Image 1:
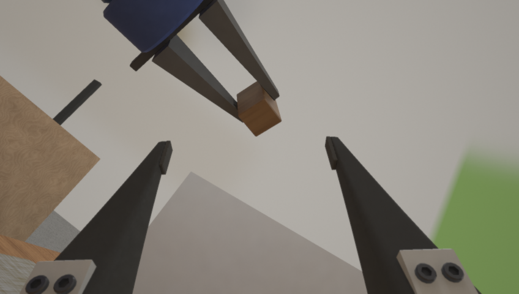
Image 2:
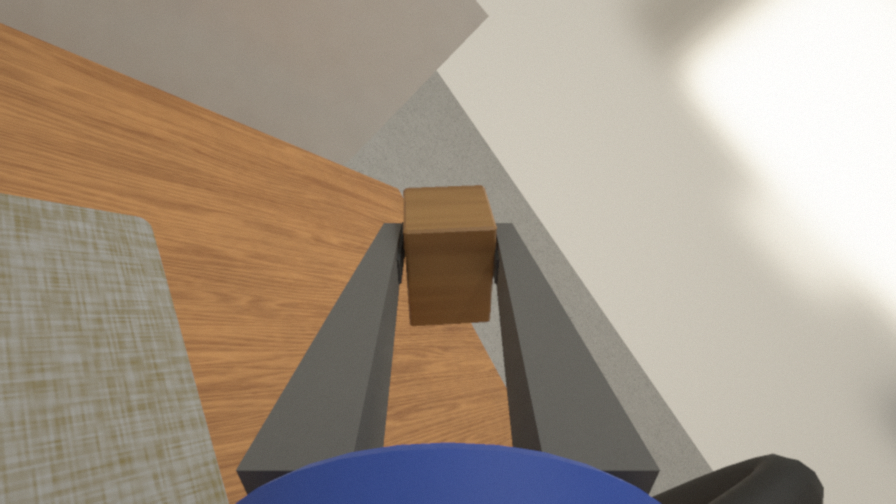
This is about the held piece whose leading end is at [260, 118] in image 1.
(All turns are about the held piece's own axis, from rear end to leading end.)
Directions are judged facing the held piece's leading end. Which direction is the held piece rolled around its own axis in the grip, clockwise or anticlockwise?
Clockwise
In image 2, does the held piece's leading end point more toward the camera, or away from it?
Away
